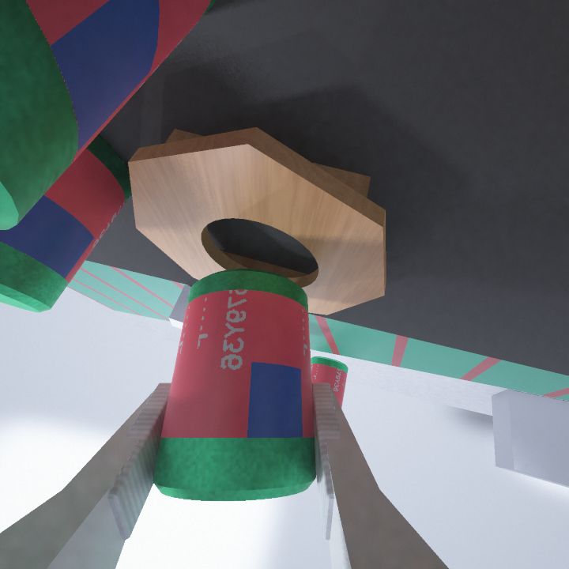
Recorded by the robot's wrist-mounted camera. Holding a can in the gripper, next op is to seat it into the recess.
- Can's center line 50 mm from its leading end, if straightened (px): [193, 452]
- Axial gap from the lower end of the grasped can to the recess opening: 12 mm
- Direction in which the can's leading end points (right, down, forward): [0.00, -0.87, 0.49]
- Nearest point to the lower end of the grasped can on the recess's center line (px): [248, 289]
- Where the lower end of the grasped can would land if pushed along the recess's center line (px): [260, 267]
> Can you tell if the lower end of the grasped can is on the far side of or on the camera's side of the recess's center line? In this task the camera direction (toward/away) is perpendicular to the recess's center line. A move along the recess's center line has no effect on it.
Far side
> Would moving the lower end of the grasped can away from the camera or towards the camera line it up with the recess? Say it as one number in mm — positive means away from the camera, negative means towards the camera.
-6
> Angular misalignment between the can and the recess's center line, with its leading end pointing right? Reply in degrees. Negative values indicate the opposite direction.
-14
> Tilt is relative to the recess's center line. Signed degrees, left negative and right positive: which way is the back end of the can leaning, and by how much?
+14°
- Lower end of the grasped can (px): [250, 296]
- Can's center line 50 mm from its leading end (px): [238, 461]
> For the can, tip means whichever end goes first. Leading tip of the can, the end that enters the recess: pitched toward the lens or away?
Away
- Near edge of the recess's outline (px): [271, 226]
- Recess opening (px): [259, 260]
